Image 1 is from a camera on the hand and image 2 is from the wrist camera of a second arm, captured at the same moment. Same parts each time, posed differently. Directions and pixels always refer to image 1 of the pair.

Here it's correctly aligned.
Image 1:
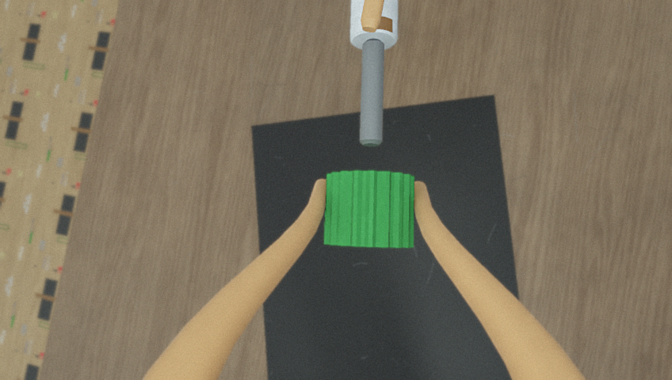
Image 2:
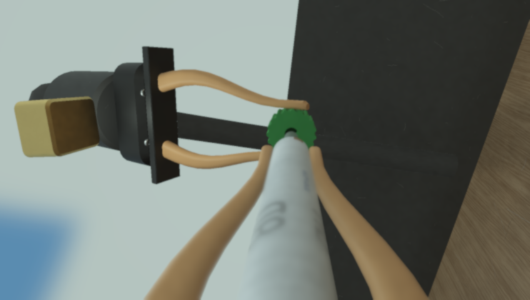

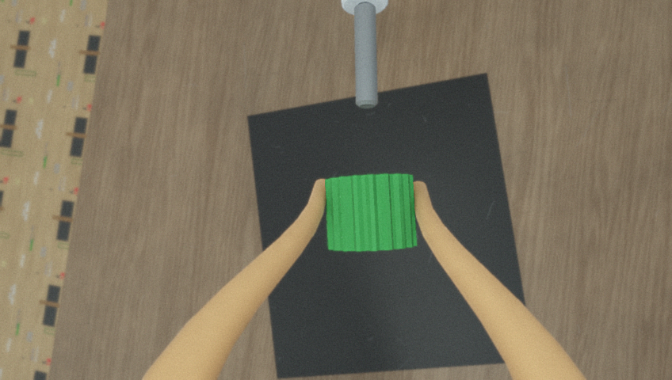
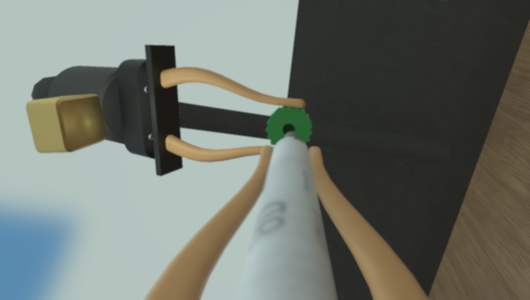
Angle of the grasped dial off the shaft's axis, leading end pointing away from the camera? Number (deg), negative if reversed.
-2.3
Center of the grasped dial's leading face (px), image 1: (368, 178)
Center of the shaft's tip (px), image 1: (366, 106)
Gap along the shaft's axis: 22 mm
